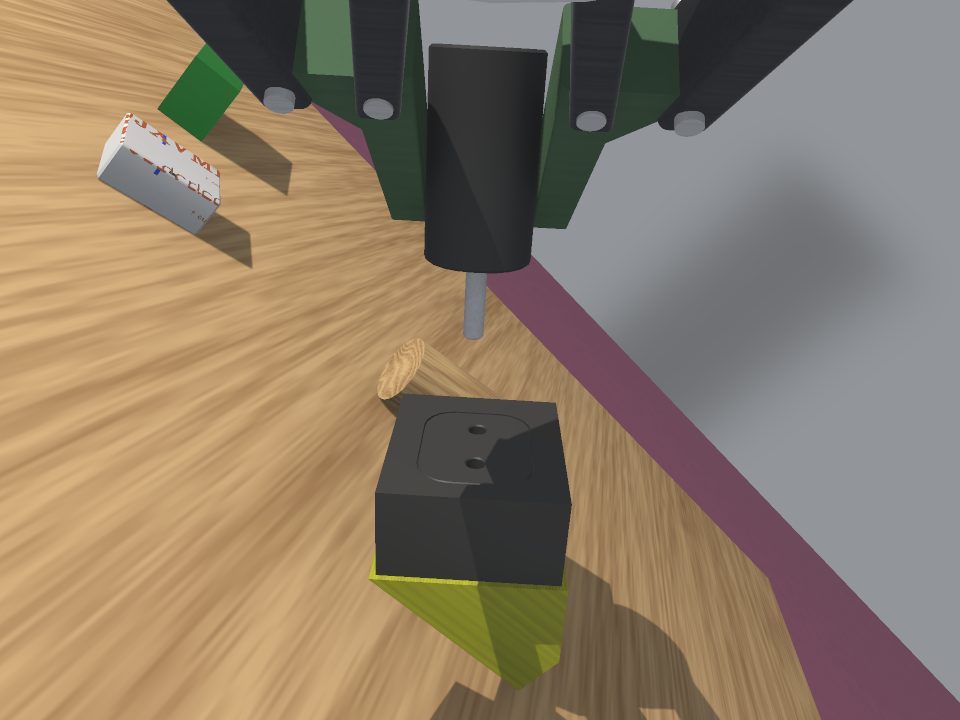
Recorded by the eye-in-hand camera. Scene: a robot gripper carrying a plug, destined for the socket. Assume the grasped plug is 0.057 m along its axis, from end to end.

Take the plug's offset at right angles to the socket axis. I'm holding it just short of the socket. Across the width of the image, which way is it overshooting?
To the left.
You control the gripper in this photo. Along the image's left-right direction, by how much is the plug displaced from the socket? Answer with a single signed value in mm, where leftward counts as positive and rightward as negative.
+2.4 mm
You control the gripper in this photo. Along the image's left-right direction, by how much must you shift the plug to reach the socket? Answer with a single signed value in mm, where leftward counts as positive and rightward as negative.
-2.4 mm
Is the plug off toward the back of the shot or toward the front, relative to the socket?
Toward the front
